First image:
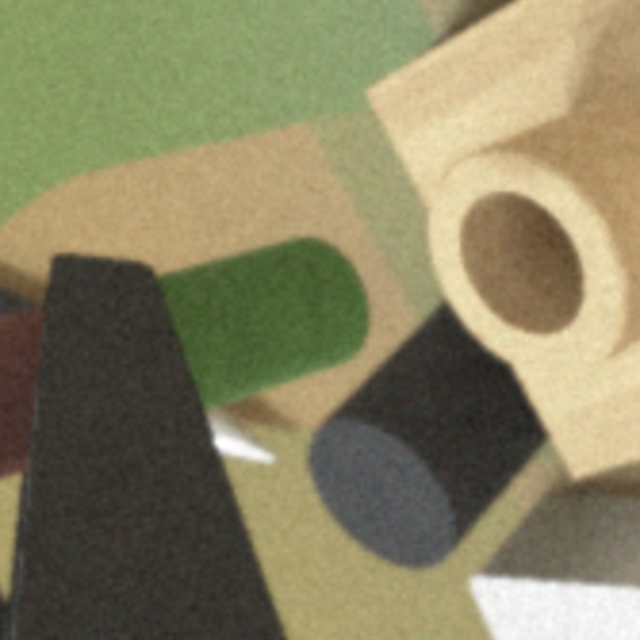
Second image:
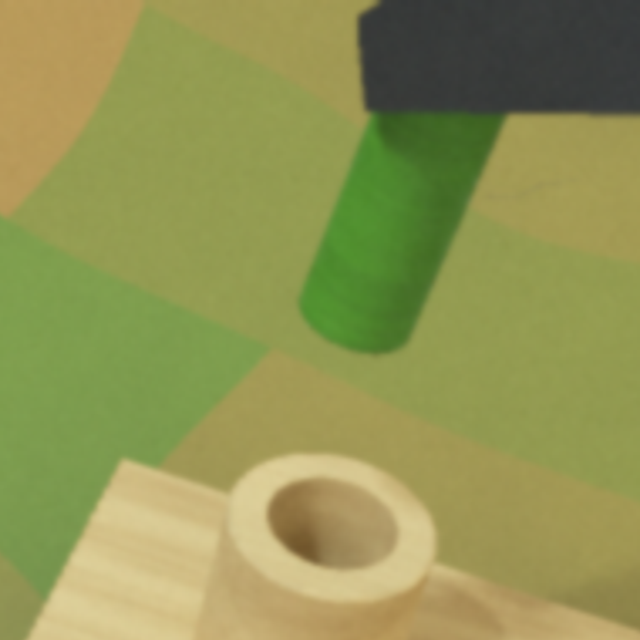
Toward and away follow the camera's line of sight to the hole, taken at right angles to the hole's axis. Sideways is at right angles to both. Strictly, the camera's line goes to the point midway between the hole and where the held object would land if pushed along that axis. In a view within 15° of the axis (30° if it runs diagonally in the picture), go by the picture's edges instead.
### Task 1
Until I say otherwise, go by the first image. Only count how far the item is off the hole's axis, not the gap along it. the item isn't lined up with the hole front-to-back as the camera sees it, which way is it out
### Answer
back, away from the camera

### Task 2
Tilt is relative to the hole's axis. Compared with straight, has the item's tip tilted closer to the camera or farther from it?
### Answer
Farther from the camera.

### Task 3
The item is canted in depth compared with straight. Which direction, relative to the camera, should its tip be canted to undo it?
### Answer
Toward the camera

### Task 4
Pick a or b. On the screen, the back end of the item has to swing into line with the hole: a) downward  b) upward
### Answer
a

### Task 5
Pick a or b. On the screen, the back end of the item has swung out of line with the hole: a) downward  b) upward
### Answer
b

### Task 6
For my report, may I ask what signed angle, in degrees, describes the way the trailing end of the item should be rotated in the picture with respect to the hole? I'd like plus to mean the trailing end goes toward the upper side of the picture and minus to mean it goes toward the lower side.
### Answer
-5°

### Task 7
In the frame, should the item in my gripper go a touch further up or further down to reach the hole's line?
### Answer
down

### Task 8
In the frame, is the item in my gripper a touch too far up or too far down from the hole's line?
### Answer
up

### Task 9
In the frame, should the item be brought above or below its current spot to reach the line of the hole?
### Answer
Below
